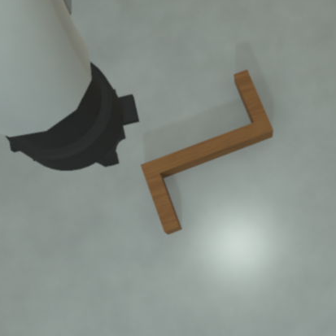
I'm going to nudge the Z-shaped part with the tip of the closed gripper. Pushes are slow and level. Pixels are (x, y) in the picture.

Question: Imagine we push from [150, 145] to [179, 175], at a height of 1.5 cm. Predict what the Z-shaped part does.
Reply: It slides, and turns counterclockwise by about 15° (seen from above).
